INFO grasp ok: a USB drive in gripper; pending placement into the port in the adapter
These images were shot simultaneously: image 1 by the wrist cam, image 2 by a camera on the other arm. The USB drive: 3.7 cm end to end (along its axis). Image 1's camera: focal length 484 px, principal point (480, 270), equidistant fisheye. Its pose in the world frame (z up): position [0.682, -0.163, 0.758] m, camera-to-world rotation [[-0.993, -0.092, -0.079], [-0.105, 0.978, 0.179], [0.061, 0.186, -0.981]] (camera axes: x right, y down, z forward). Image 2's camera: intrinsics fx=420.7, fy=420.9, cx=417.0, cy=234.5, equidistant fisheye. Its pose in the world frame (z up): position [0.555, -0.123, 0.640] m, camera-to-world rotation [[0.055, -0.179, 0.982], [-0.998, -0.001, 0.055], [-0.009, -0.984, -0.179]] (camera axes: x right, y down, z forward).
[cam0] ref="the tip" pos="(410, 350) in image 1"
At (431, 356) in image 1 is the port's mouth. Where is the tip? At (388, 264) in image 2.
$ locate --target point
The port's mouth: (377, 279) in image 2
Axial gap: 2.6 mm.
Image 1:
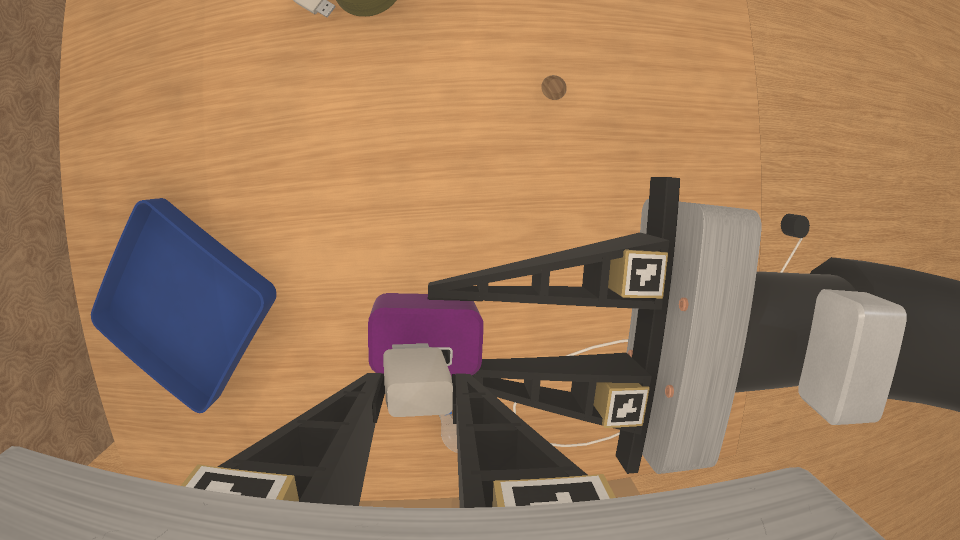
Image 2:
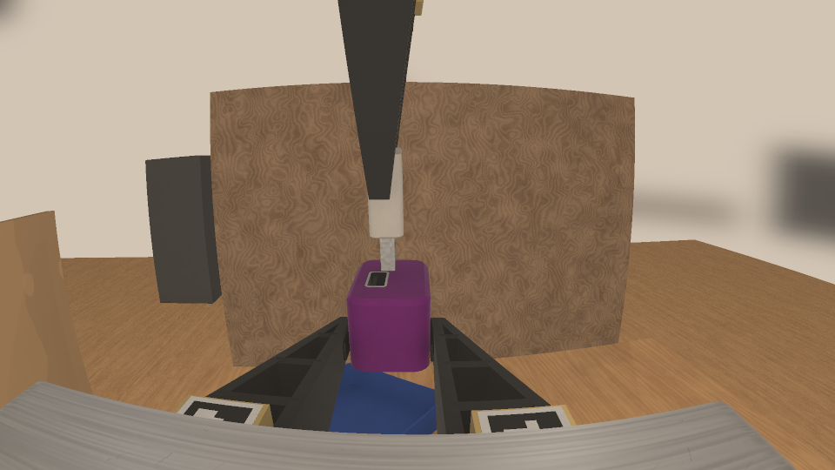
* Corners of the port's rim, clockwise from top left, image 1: (412, 348), (450, 349), (449, 363), (412, 363)
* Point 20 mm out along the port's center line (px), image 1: (433, 379)
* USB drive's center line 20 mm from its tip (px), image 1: (415, 373)
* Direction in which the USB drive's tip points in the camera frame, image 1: [-0.21, -0.19, 0.96]
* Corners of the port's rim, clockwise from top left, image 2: (371, 272), (387, 272), (384, 286), (367, 286)
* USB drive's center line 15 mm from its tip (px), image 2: (387, 220)
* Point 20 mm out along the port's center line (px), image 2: (375, 217)
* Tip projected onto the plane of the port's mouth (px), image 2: (388, 271)
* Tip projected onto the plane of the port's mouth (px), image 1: (410, 347)
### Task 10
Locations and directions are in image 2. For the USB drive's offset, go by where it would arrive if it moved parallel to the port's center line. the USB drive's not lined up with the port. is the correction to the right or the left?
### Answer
to the left
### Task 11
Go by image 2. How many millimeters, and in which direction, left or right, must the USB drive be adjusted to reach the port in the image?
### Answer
3.8 mm, left
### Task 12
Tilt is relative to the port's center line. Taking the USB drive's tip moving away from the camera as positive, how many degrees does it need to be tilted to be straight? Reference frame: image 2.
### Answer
-5°
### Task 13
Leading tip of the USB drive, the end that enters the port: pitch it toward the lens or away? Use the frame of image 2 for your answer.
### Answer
Toward the lens
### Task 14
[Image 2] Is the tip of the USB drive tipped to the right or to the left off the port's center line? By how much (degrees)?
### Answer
1° right
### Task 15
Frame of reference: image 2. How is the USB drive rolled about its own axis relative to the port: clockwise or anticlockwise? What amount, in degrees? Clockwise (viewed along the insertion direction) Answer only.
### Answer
2° anticlockwise
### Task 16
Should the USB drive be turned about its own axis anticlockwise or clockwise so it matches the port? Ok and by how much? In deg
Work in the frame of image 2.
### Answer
2° clockwise
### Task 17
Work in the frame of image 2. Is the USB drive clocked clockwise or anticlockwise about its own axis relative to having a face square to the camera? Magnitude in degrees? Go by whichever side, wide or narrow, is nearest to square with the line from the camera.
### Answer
3° clockwise
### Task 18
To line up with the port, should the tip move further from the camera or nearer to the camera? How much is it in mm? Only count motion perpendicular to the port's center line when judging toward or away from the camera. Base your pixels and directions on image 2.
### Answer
7.0 mm nearer
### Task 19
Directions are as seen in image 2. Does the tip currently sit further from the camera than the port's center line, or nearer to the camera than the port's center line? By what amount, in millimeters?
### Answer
7.0 mm further
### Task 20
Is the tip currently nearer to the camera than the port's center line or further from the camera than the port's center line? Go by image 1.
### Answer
Nearer
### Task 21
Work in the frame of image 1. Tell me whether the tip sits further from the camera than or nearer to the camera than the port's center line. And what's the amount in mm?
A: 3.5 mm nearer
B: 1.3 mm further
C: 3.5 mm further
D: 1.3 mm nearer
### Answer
A
